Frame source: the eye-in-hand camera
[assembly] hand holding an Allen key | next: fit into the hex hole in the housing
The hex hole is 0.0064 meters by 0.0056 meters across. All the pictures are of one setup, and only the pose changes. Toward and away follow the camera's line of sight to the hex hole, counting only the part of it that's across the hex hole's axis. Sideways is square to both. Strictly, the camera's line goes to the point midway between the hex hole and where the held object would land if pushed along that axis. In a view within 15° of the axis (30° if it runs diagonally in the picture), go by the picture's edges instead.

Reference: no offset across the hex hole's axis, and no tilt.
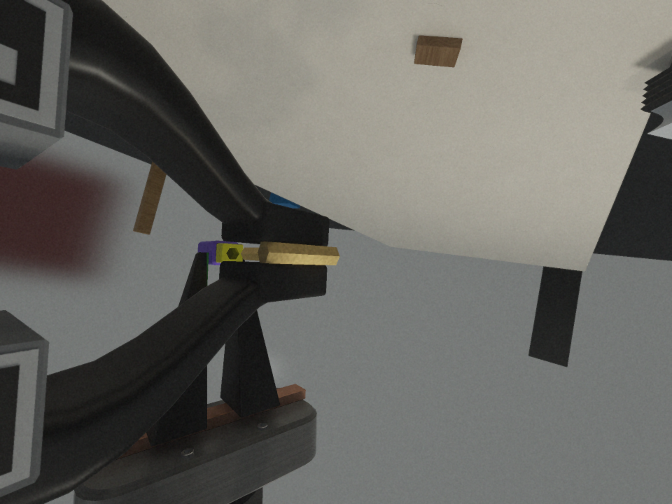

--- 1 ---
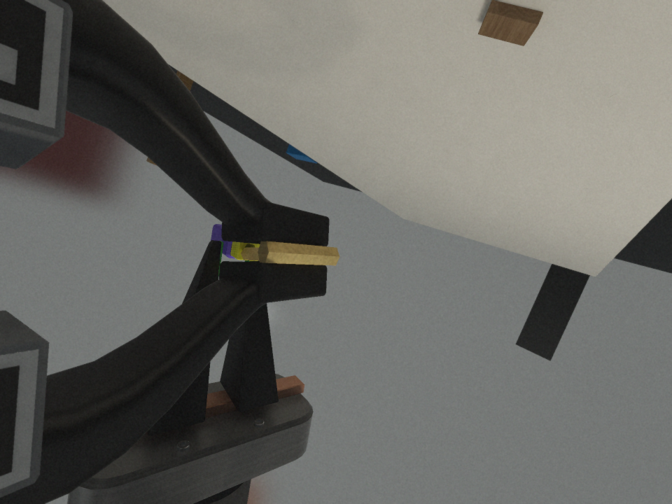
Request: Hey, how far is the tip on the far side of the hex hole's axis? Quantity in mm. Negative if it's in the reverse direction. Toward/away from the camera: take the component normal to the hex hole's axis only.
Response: -0.5

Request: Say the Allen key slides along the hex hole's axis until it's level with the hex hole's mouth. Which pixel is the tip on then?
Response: (246, 253)

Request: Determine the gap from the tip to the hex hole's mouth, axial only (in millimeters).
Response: 0.6

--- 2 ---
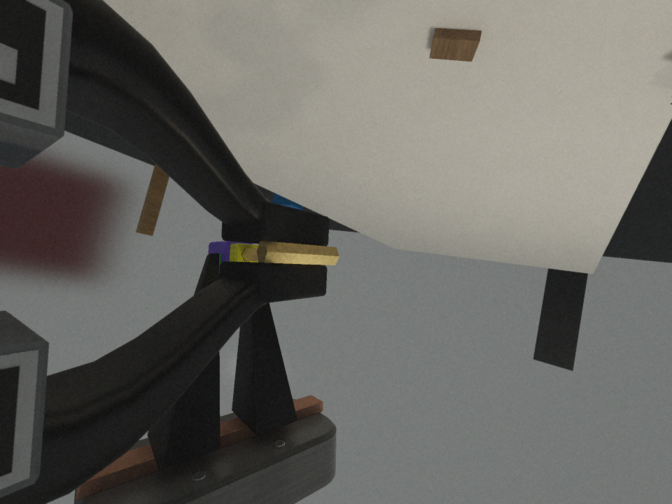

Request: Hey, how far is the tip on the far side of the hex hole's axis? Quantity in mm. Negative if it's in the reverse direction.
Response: 0.0

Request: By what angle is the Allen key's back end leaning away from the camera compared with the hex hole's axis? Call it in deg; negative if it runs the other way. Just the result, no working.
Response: 0

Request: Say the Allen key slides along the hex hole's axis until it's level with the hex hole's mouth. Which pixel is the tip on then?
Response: (248, 254)

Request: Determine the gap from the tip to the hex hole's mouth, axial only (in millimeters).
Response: 0.2

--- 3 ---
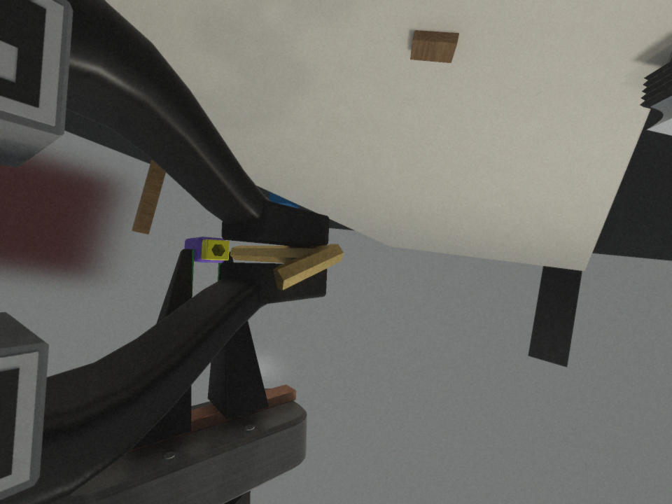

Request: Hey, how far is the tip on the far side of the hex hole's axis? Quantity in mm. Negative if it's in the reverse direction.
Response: 1.8

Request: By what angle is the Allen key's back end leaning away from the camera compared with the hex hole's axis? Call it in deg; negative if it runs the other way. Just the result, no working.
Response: 7

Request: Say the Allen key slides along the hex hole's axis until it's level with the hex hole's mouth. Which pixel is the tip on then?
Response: (222, 252)

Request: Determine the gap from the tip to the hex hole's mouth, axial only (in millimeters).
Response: 17.1

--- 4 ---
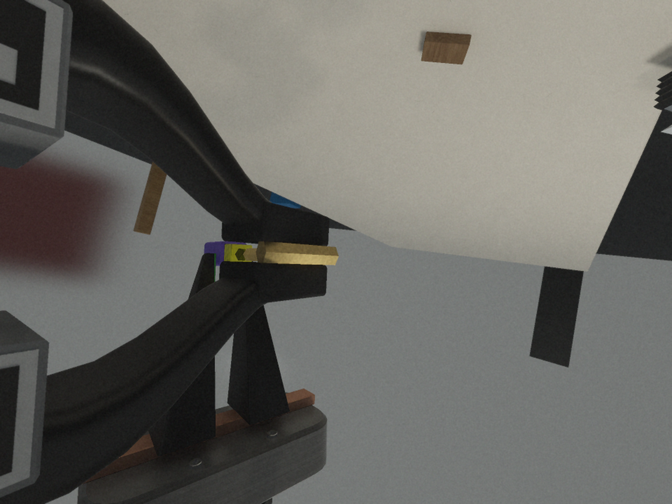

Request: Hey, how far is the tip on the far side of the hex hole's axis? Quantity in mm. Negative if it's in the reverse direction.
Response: 0.0

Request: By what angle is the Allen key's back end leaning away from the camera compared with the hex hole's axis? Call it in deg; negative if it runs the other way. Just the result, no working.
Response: -2

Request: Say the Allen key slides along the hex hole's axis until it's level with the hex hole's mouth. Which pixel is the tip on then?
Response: (241, 254)

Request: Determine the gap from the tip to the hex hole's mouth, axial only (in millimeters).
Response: 8.7

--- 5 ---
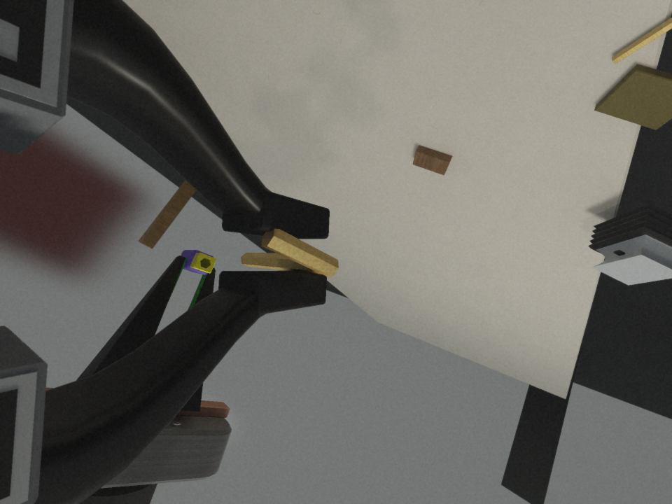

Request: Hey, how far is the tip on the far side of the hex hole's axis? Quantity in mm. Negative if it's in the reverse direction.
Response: 0.8

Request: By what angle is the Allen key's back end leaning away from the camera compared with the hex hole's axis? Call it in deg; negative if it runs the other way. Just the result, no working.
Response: 0

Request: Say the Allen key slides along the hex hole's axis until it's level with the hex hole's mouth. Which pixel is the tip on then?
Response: (207, 257)

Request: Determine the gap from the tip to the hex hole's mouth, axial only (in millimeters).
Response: 56.0

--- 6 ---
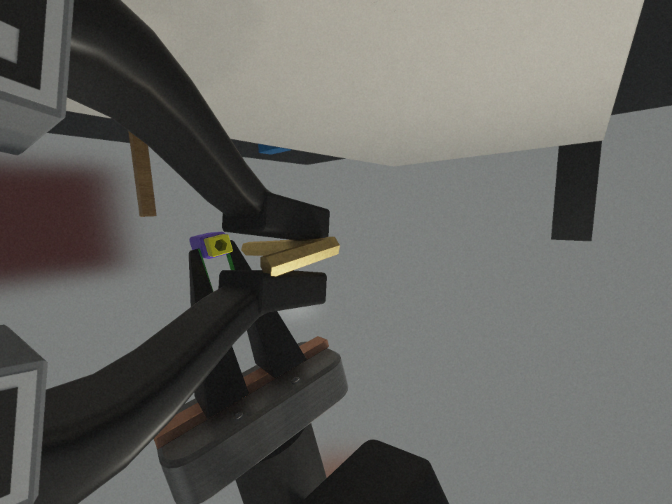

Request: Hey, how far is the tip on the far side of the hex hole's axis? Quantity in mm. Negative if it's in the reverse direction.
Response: 4.0

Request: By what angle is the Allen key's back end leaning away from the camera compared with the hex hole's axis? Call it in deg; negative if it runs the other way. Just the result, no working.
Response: 2

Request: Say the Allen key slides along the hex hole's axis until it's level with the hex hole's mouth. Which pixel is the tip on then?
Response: (228, 247)

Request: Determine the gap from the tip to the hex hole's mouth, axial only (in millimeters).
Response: 25.3

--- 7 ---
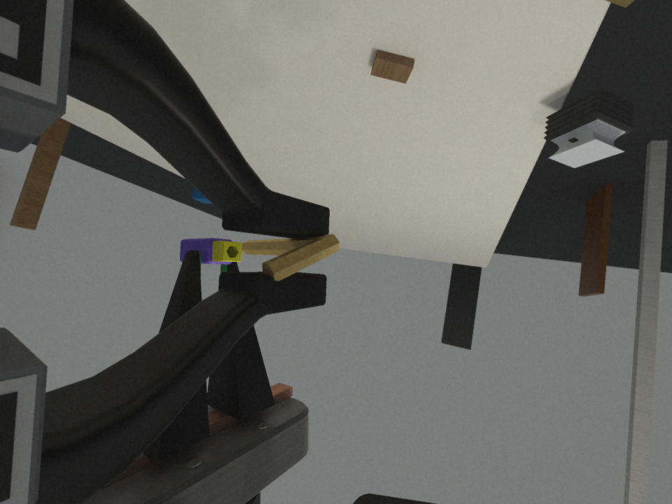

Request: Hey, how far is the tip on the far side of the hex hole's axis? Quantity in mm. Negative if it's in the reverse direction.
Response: -0.7

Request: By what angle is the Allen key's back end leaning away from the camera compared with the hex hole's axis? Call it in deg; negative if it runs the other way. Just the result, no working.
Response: -14

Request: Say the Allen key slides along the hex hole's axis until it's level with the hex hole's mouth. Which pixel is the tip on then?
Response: (231, 247)

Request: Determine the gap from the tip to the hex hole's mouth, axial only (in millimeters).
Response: 11.7
